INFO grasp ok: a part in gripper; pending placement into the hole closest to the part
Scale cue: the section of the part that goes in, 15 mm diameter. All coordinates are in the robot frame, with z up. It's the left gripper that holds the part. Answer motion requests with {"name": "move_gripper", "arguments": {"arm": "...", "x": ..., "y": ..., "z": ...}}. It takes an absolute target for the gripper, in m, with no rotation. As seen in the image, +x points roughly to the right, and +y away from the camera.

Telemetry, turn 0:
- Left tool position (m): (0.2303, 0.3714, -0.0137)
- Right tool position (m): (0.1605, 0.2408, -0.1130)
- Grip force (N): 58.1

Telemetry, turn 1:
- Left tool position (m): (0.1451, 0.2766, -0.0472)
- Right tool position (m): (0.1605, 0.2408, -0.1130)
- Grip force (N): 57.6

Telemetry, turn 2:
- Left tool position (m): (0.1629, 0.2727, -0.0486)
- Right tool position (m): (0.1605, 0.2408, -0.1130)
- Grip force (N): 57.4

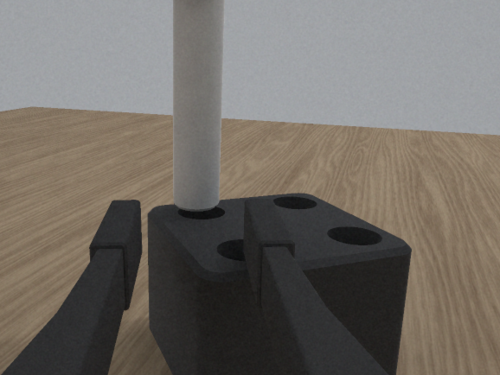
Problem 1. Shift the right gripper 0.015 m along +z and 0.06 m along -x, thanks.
{"name": "move_gripper", "arguments": {"arm": "right", "x": 0.1005, "y": 0.2408, "z": -0.0980}}

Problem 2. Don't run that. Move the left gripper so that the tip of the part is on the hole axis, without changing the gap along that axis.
{"name": "move_gripper", "arguments": {"arm": "left", "x": 0.1647, "y": 0.2725, "z": -0.0486}}
